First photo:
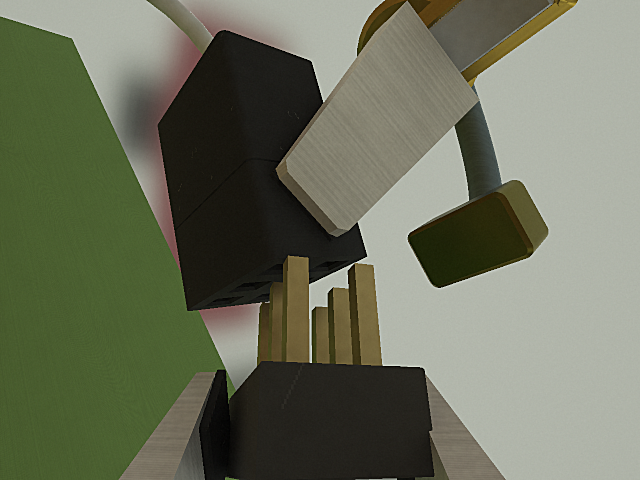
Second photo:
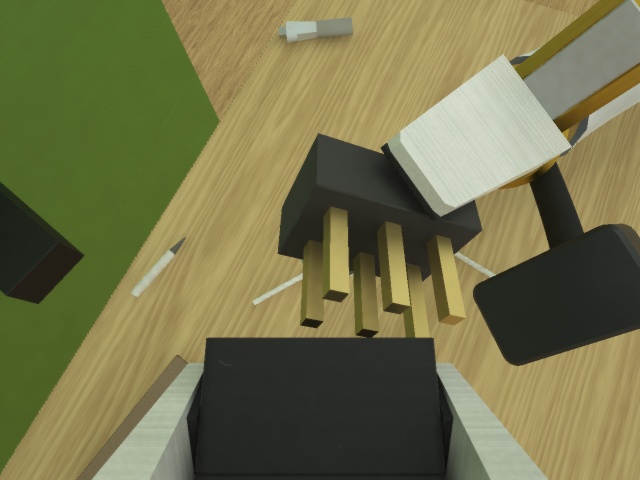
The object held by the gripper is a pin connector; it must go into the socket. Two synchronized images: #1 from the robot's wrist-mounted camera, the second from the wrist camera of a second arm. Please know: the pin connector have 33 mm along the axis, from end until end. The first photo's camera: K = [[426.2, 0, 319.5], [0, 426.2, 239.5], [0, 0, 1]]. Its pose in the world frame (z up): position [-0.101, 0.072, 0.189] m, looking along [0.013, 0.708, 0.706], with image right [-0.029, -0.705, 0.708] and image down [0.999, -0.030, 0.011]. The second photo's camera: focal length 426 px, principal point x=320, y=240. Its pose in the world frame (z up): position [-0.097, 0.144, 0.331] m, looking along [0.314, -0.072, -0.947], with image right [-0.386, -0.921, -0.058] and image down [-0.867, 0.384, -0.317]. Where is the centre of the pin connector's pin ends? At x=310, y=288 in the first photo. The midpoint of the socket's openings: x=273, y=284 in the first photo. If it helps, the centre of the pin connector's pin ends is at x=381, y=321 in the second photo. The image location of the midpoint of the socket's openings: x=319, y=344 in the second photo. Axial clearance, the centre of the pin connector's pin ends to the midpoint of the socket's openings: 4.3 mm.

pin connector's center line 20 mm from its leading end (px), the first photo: x=311, y=393
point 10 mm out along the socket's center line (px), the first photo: x=283, y=329
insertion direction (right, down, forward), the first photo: [-0.24, -0.93, 0.27]
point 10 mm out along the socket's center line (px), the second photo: x=319, y=292
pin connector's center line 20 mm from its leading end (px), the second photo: x=375, y=237
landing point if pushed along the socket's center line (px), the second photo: x=382, y=344
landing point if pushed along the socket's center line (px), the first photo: x=305, y=268
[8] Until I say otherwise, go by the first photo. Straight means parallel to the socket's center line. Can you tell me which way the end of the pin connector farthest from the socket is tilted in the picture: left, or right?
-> Left
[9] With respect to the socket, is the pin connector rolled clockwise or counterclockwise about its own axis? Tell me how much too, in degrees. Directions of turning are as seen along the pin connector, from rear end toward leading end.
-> 21 degrees counterclockwise
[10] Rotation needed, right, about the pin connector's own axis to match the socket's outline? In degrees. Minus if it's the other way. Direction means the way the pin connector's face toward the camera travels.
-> 21
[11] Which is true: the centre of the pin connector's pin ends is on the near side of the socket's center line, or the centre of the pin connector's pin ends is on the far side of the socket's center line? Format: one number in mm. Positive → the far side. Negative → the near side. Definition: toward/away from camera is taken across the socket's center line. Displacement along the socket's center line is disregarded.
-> -9
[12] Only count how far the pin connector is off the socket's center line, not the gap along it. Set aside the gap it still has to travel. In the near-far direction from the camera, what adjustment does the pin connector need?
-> Move it farther from the camera.
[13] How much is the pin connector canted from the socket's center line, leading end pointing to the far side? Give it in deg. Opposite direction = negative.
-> 12
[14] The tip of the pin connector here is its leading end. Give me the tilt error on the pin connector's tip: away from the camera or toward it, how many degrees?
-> Away from the camera, 12°
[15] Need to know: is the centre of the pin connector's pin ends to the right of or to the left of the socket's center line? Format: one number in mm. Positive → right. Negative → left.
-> 7
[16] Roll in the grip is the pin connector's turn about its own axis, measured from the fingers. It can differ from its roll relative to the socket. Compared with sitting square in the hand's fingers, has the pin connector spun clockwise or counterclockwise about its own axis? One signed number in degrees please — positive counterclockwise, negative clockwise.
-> -16
